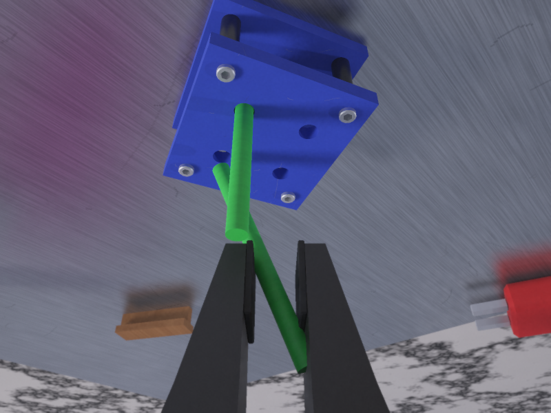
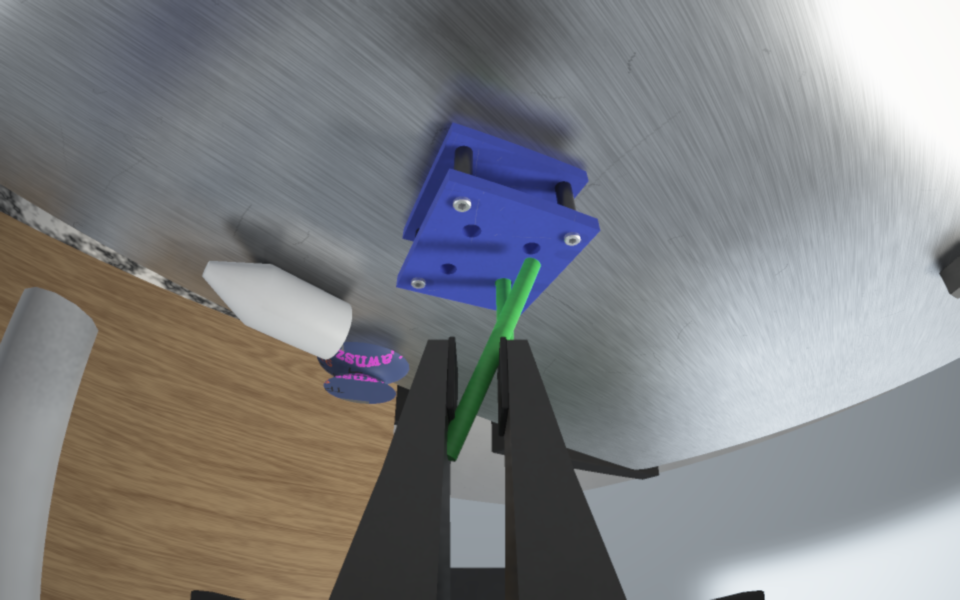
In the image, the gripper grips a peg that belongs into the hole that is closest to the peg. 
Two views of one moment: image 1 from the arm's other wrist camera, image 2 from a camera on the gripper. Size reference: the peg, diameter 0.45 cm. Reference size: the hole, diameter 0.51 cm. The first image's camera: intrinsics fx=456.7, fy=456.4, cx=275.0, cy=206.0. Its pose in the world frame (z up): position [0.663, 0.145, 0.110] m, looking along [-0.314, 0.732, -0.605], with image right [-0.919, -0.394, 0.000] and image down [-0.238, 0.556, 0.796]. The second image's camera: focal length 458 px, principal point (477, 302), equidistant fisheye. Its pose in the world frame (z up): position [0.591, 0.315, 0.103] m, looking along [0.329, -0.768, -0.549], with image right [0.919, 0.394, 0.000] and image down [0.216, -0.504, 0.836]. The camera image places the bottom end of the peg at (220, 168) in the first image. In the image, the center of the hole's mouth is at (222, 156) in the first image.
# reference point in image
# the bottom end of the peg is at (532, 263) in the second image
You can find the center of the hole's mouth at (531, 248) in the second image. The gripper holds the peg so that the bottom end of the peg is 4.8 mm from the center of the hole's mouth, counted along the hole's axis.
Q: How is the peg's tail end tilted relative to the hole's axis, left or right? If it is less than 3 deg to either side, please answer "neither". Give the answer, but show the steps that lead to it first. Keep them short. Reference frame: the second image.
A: Tip at (532, 263)
50 mm back along its center line: (456, 433)
If it were straight, that would be at (545, 451)
The difference has a component of 86.8 px left
At about 4.76 px/mm, that's 86.8 / 4.76 = 18.2 mm
Its tail end leans asin(18.2 / 50) = 21° that way, so its tip points right
So: Left
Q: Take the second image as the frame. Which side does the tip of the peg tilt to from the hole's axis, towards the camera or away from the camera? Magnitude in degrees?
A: Away, 6 deg
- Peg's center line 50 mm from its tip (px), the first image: (296, 342)
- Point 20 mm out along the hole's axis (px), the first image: (216, 216)
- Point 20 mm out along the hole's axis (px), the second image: (536, 311)
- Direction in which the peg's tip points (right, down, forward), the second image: [0.38, -0.75, 0.54]
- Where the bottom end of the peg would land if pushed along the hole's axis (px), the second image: (531, 249)
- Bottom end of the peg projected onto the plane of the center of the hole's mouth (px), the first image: (222, 155)
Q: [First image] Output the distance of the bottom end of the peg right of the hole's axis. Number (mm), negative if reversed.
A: 0.0
